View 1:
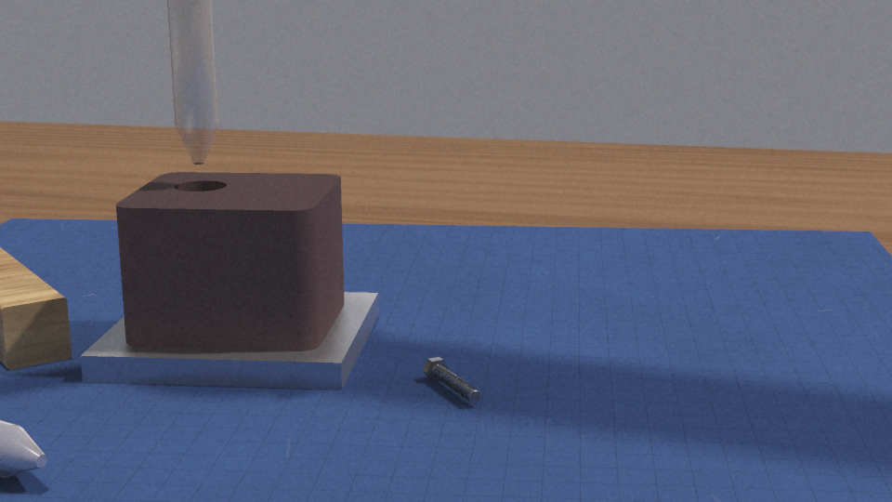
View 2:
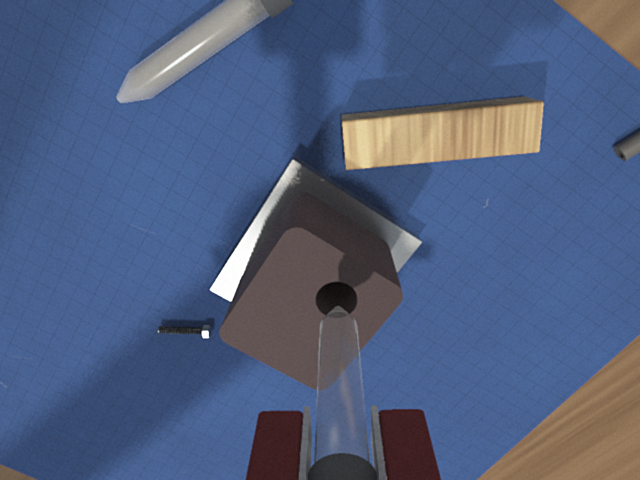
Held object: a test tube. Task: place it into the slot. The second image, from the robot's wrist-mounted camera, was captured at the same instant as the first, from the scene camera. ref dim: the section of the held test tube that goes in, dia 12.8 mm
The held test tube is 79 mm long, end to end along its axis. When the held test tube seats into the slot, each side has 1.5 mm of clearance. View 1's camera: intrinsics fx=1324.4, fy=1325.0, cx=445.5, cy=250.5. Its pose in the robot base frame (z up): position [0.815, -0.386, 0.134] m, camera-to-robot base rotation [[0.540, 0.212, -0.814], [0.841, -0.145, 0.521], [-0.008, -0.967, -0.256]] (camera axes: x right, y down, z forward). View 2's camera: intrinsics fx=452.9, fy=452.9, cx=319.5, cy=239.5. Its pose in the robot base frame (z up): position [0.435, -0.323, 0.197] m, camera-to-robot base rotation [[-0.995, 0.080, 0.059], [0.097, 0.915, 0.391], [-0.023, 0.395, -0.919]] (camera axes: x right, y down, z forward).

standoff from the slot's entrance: 6.9 mm

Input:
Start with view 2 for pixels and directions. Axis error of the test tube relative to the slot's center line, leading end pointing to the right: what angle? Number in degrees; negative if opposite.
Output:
0
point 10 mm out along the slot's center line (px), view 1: (198, 153)
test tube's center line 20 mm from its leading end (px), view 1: (194, 98)
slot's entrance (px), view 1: (200, 186)
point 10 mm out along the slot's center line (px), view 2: (336, 314)
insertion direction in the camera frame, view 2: [0.02, -0.39, 0.92]
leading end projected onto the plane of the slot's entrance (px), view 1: (200, 185)
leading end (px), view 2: (338, 309)
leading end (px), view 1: (198, 163)
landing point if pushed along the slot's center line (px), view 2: (337, 300)

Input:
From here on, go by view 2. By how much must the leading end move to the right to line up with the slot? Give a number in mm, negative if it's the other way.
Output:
-0.5
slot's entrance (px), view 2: (336, 300)
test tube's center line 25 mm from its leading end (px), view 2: (339, 352)

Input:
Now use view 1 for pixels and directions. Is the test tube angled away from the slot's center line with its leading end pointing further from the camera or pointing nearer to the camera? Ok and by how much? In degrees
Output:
0°
